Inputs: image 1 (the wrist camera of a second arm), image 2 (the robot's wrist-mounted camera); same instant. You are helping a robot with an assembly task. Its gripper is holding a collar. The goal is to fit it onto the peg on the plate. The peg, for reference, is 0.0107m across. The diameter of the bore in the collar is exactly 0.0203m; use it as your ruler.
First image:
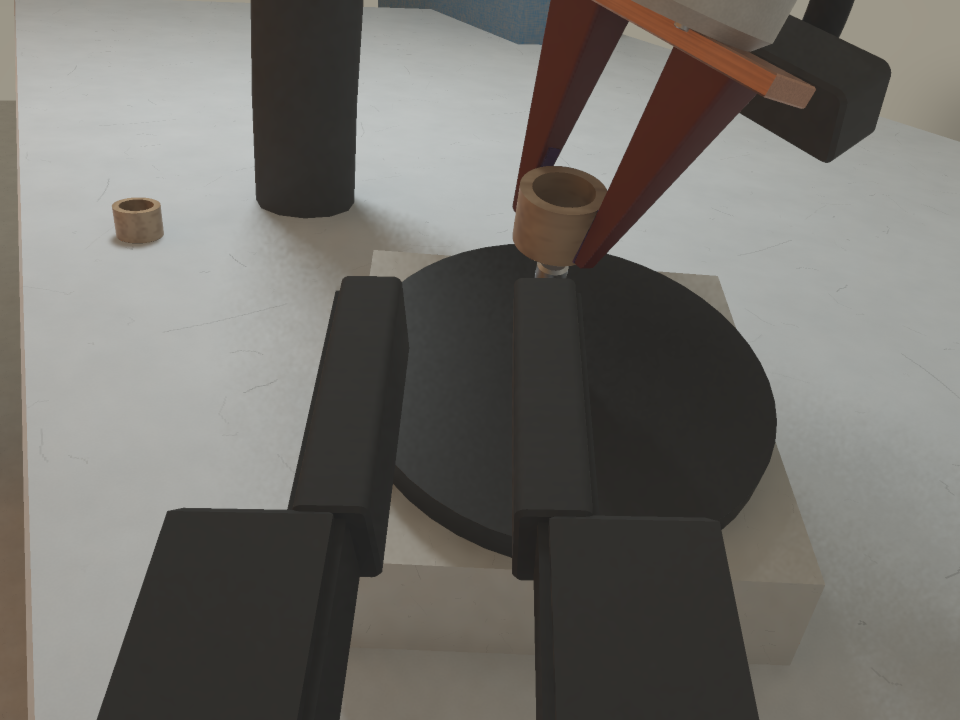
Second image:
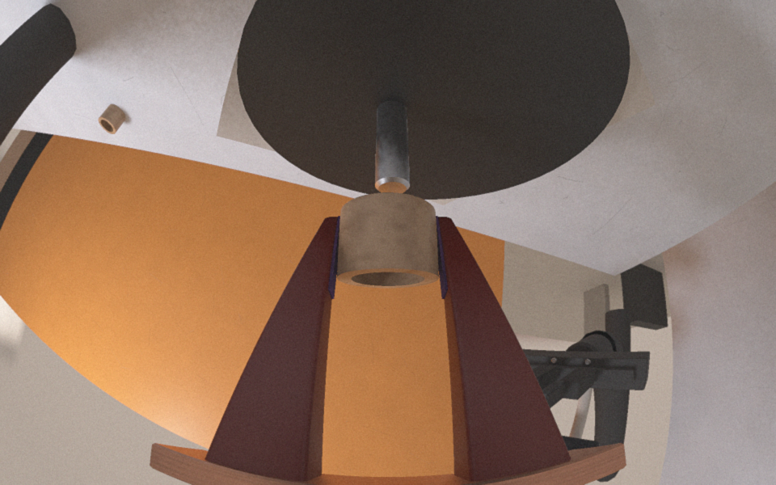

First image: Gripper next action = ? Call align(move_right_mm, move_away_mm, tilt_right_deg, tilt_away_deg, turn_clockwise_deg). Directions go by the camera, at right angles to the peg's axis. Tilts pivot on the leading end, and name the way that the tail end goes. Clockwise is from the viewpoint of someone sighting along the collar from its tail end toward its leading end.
align(1.1, -0.8, 0, 0, 0)
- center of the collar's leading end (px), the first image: (554, 240)
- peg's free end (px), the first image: (553, 262)
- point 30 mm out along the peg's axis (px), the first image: (568, 185)
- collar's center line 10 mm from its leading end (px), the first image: (559, 215)
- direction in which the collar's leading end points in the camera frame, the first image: [-0.09, 0.71, 0.70]
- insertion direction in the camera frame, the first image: [-0.10, 0.71, 0.70]
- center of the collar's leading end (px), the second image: (388, 213)
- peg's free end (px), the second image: (392, 188)
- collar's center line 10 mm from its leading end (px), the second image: (387, 246)
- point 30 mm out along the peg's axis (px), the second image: (392, 286)
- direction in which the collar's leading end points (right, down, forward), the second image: [0.00, -0.95, 0.31]
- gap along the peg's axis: 0.83 cm
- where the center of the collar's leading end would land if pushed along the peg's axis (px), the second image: (388, 189)
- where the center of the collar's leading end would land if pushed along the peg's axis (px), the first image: (550, 260)
